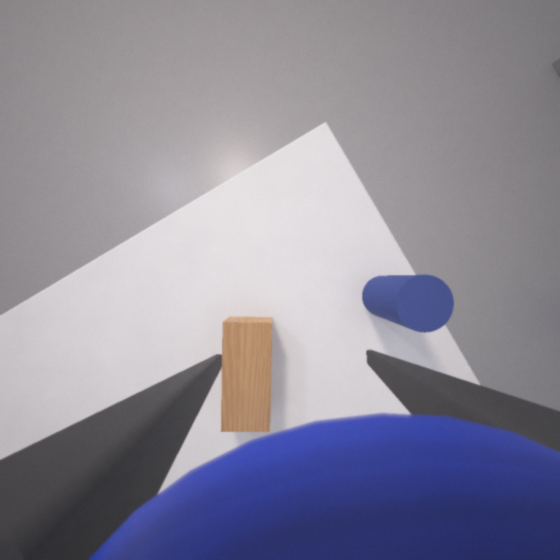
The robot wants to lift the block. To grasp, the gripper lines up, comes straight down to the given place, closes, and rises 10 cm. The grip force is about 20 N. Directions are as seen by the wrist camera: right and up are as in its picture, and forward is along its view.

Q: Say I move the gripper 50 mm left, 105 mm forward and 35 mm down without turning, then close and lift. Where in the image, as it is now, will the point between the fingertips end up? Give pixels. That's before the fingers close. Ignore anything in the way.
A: (240, 360)

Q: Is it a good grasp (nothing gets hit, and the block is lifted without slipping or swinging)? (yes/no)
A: yes

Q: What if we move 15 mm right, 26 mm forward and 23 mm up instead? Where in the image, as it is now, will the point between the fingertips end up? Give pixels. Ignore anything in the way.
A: (313, 315)

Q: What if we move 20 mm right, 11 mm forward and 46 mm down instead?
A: (322, 421)

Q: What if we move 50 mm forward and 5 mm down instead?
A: (290, 346)

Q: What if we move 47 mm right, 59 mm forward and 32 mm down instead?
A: (344, 374)
